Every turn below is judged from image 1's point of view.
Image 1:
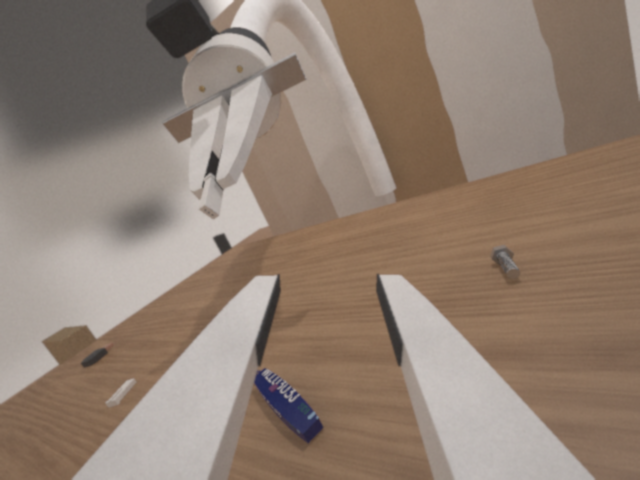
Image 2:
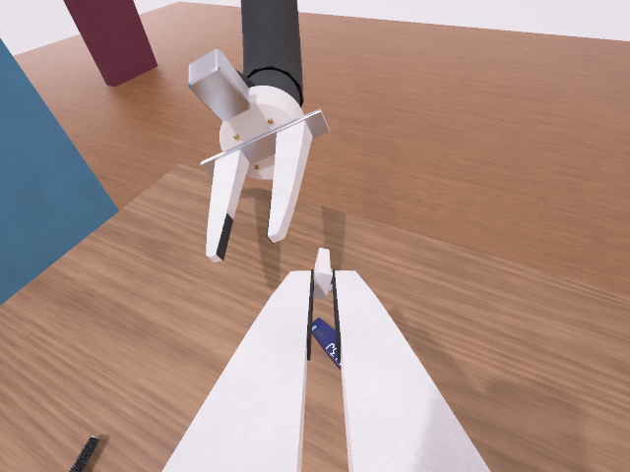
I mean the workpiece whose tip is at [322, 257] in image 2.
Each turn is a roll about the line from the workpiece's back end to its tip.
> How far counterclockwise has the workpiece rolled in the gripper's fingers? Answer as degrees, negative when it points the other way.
13.7
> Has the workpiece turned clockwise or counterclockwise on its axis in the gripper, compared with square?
Counterclockwise
